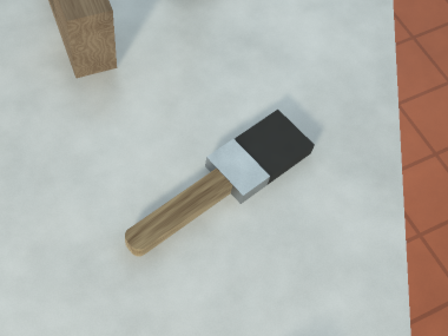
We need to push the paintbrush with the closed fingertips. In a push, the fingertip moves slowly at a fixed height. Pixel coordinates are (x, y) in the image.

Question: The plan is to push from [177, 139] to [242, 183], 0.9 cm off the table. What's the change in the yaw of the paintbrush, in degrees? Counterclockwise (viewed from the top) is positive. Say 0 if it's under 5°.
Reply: 0
